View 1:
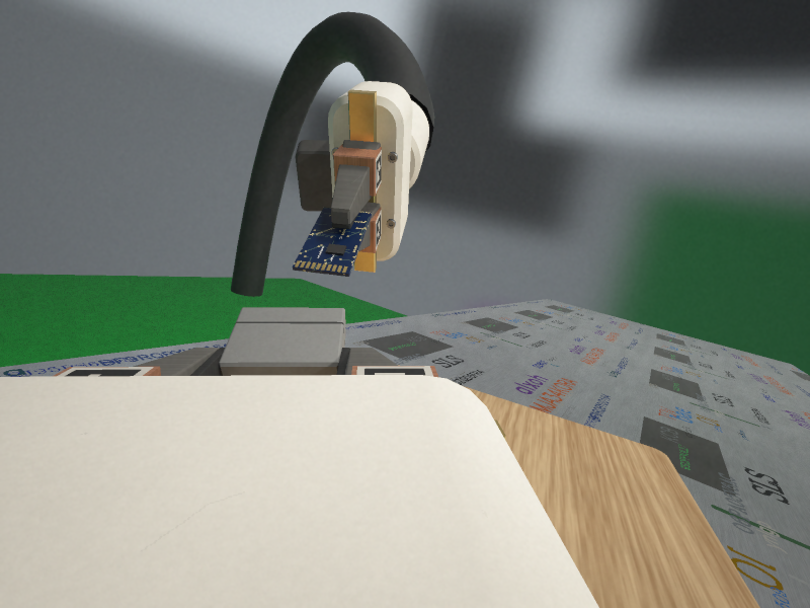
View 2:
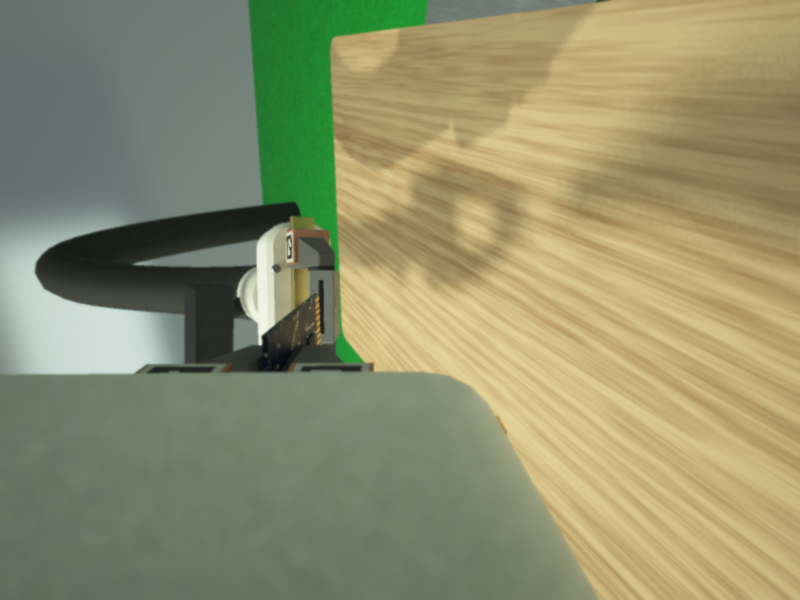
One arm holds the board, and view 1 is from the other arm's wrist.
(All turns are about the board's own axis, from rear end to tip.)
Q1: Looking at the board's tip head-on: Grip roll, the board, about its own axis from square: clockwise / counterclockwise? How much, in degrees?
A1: clockwise, 1°
